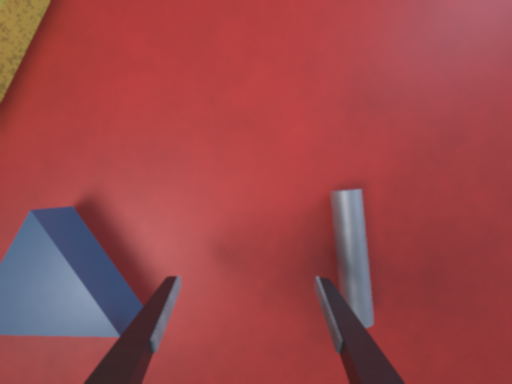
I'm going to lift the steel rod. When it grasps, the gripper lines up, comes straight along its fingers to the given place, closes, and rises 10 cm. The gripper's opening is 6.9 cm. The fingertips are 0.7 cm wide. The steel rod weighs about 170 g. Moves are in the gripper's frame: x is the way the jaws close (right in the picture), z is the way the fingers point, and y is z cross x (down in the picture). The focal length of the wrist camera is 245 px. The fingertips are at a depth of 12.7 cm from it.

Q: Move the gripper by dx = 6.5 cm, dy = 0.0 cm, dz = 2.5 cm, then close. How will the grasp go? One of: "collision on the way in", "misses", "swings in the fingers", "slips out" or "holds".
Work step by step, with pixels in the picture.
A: Open fingertips: (298, 252) and (408, 254)
Their height above the table: 1.0 cm
Way in: clear.
The fingers overlap it by 1.0 cm from their tips.
Width at the pads: 1.8 cm
Once gripped, the pads press on it about 10° from head-on.
Weight: about 170 g
Center of mass: (351, 255)
The pads can hold that.
Answer: holds

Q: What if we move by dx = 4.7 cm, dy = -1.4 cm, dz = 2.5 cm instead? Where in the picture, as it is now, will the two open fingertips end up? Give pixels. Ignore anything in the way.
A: (269, 232) and (384, 234)

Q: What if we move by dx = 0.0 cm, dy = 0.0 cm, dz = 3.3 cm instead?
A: (195, 245) and (302, 246)
